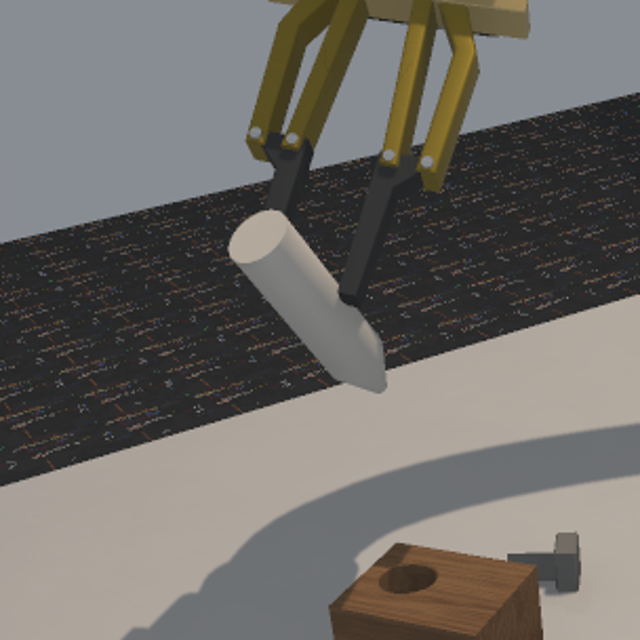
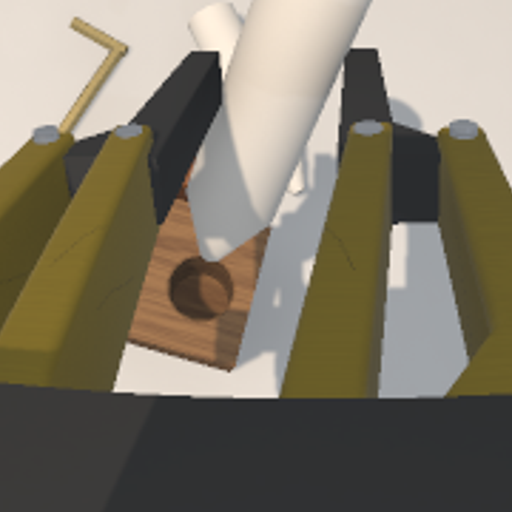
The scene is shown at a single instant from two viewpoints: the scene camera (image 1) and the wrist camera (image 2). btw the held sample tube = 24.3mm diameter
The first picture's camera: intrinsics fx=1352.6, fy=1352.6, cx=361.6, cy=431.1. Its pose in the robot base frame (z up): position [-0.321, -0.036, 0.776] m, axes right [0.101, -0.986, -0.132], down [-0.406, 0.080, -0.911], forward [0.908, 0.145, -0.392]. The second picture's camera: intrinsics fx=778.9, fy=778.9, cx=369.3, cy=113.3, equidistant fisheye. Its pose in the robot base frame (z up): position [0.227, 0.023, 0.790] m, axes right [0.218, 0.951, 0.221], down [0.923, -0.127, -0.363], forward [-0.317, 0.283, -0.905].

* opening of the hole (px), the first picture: (407, 577)
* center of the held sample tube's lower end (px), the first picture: (380, 387)
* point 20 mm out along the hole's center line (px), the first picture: (401, 536)
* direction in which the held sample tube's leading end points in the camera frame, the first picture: [0.47, 0.54, 0.70]
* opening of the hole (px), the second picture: (201, 288)
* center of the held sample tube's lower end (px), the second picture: (210, 254)
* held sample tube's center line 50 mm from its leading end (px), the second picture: (264, 115)
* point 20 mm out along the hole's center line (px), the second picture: (201, 279)
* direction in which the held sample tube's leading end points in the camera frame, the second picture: [-0.38, 0.77, 0.51]
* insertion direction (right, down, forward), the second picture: [-0.22, 0.36, 0.91]
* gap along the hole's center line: 8.69 cm
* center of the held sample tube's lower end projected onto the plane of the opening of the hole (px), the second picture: (205, 297)
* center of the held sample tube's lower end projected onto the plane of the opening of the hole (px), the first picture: (405, 573)
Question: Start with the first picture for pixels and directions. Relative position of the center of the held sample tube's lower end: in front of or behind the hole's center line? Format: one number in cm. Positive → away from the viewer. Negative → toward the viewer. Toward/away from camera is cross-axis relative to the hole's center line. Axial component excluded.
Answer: 0.38
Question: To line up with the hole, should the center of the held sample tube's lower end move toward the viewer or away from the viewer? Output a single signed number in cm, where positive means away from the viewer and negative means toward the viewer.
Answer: -0.38
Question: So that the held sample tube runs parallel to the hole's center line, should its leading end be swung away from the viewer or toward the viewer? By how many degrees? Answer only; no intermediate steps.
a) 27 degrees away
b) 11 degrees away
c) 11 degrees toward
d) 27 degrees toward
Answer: d
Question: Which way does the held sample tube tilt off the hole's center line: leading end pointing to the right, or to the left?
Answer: right
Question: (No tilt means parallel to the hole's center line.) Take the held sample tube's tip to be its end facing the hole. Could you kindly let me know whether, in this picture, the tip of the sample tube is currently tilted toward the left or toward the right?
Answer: The tip is tilted toward the right.
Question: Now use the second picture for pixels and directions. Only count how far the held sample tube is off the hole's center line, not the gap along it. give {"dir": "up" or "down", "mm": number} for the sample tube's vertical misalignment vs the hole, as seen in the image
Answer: {"dir": "down", "mm": 3.4}
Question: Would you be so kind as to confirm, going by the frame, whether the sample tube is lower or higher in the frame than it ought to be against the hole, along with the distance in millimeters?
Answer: Lower, 3.4 mm
